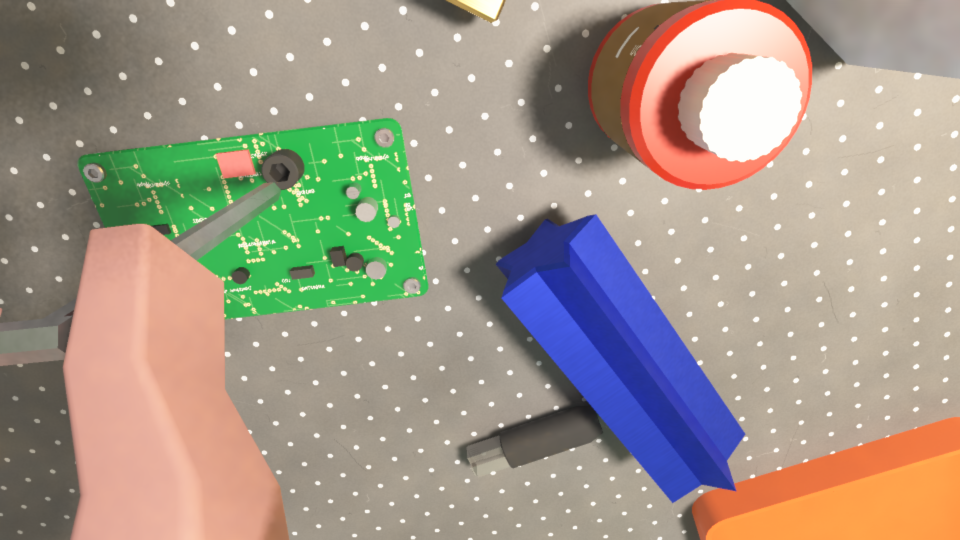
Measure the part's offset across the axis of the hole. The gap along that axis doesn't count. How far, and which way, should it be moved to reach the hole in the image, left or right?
3 mm left
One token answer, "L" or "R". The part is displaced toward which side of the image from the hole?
R
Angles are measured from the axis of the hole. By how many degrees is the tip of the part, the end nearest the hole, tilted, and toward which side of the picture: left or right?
3° to the right
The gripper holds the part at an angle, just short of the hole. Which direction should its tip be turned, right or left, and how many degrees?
Left, 3 degrees
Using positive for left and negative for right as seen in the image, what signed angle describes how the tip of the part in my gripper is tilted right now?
-3°
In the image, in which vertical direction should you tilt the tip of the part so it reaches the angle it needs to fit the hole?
Up
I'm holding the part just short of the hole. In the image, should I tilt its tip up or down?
Up
